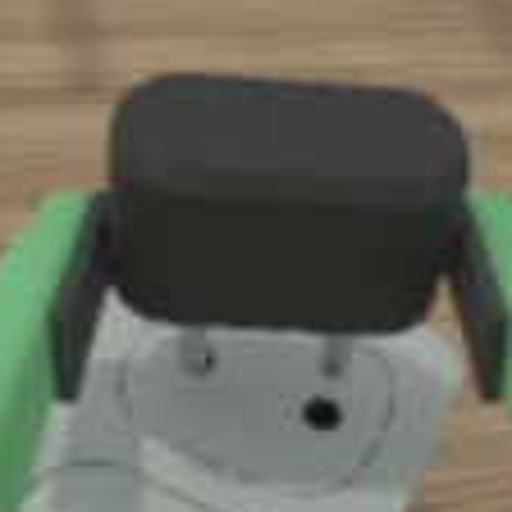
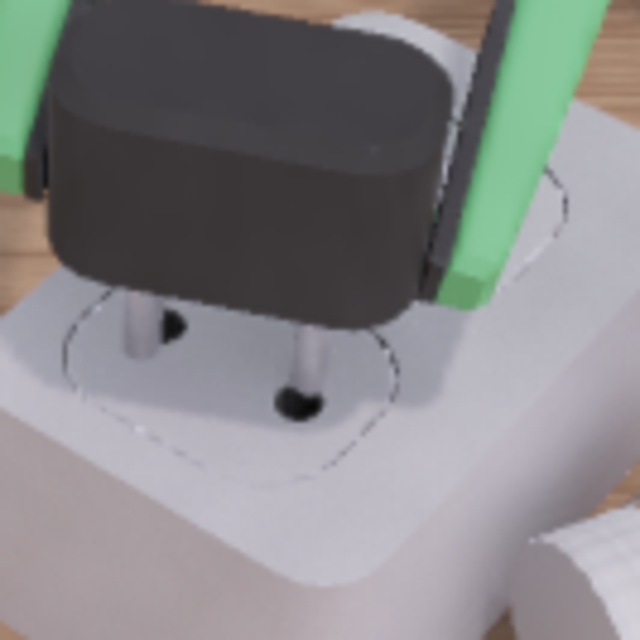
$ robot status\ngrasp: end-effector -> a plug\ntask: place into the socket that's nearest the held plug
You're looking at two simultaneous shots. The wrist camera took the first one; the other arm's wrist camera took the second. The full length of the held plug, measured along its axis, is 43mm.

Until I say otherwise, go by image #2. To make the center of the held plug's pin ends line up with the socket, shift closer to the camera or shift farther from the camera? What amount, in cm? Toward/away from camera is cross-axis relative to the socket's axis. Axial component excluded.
Farther, 0.21 cm
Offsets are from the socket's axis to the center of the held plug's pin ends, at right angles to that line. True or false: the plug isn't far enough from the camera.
True
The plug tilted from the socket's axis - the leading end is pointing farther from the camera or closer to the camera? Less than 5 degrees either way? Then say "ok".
ok
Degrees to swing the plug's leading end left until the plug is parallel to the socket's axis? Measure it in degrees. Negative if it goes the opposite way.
-2
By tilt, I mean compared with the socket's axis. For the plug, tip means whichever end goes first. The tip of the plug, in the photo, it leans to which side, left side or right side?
left
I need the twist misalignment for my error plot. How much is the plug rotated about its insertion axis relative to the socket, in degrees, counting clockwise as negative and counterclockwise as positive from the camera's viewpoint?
25°
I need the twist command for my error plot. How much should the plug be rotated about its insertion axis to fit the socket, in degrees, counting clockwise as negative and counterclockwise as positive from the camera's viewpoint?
-25°
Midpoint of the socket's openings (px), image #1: (258, 385)
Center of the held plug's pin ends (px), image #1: (261, 364)
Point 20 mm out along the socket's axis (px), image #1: (277, 292)
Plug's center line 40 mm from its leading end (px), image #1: (290, 144)
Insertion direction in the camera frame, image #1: [-0.13, 0.78, 0.62]
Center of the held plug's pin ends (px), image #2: (224, 365)
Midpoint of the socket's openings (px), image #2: (229, 363)
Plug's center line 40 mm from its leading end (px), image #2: (250, 89)
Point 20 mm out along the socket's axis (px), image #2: (236, 231)
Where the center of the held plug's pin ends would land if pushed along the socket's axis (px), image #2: (223, 377)
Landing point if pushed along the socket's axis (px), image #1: (259, 372)
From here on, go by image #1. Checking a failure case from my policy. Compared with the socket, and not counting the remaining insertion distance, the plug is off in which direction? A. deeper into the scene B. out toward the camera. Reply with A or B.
A
